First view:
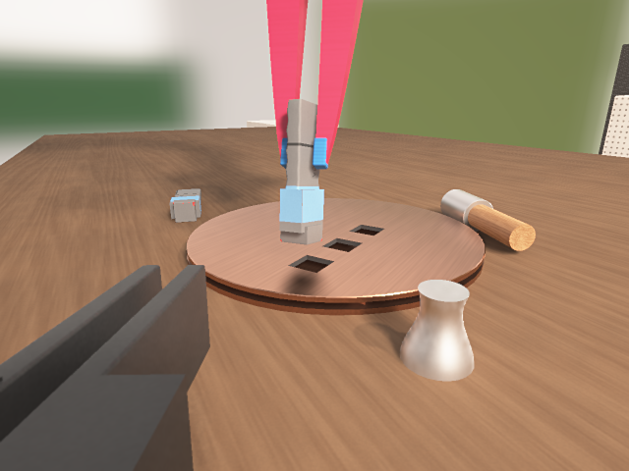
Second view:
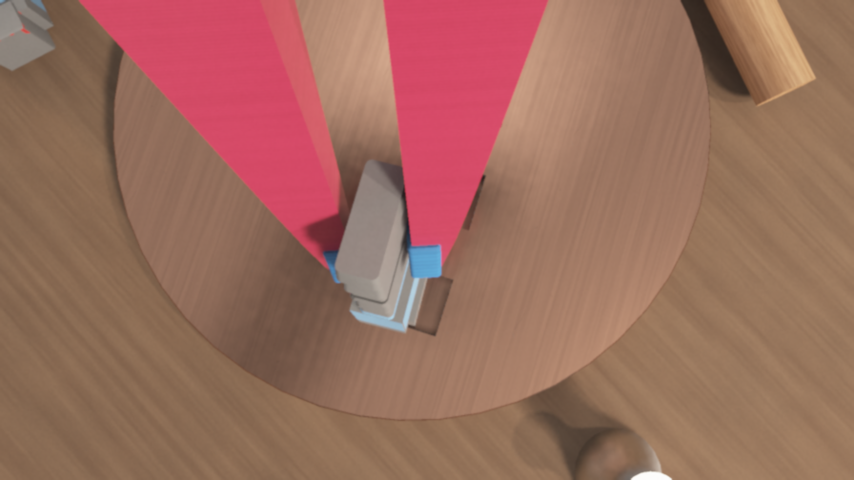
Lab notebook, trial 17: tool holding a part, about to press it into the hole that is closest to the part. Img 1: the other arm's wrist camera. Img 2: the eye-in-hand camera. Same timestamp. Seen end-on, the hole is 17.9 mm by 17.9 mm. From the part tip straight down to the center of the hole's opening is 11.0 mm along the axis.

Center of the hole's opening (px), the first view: (311, 263)
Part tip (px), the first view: (301, 241)
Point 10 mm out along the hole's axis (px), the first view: (311, 245)
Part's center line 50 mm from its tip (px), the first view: (304, 144)
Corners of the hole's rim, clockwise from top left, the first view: (287, 265), (306, 254), (334, 261), (316, 273)
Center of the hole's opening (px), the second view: (416, 299)
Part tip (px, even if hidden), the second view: (394, 291)
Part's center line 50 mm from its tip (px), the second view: (381, 248)
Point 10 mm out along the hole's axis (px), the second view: (416, 299)
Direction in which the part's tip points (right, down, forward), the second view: [0.00, 0.26, 0.97]
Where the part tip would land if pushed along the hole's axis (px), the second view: (396, 291)
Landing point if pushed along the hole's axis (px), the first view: (301, 260)
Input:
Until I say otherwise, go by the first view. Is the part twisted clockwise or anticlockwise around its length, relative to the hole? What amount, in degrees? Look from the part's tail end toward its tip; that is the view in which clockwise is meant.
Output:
Anticlockwise, 3.2°
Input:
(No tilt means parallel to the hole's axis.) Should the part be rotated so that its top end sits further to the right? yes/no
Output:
no
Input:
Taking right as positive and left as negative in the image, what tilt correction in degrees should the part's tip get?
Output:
2.3°
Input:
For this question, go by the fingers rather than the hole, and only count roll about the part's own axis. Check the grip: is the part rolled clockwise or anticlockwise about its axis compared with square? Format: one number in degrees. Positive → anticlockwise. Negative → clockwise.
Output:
-17.6
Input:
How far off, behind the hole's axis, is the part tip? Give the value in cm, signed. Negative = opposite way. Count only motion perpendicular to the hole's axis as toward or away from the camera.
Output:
0.4
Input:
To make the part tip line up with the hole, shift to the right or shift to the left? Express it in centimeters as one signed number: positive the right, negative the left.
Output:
0.5
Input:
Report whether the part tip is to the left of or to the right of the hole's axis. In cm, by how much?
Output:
Left, 0.5 cm
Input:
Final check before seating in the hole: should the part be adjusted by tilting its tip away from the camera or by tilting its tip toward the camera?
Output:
It should be adjusted by tilting its tip 10.6° away from the camera.
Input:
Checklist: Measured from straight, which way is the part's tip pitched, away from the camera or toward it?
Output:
The tip is pitched 10.6° toward the camera.
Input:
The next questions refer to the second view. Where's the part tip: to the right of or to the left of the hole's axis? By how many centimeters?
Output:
Left, 0.6 cm
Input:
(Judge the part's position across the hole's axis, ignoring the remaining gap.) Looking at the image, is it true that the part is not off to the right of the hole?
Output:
Yes
